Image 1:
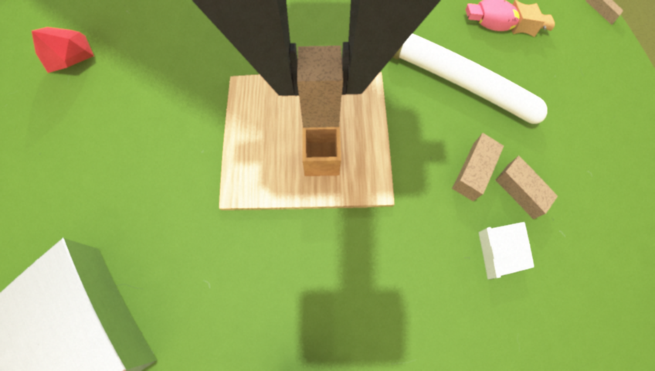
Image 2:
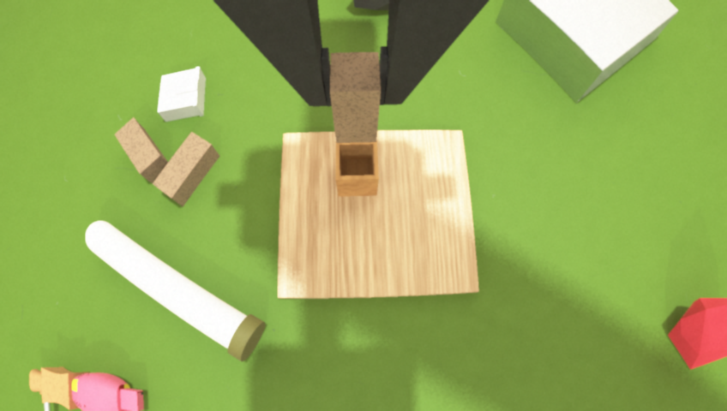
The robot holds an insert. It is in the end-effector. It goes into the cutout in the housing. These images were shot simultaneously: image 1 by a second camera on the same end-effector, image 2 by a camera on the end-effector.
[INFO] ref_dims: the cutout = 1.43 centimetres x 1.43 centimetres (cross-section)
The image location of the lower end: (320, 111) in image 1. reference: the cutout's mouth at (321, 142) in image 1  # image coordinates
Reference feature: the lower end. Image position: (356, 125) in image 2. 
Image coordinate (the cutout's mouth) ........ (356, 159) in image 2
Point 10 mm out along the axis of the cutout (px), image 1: (321, 133)
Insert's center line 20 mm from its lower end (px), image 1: (320, 83)
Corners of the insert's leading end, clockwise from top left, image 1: (302, 96), (337, 96), (339, 127), (302, 127)
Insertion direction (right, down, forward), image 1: [-0.01, 0.30, 0.95]
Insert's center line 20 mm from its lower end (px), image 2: (355, 93)
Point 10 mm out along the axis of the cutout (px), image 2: (356, 149)
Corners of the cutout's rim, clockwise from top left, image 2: (339, 144), (373, 143), (374, 175), (339, 175)
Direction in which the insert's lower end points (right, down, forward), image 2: [-0.01, 0.30, 0.95]
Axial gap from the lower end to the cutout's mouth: 30.0 mm
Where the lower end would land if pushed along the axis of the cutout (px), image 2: (356, 159)
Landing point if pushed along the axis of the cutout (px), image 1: (321, 142)
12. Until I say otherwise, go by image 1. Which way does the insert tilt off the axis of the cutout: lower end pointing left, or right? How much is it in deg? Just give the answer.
0°
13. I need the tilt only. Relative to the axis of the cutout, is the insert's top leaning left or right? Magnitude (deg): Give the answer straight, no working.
0°
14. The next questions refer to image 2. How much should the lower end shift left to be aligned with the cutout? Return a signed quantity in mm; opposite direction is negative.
0.0
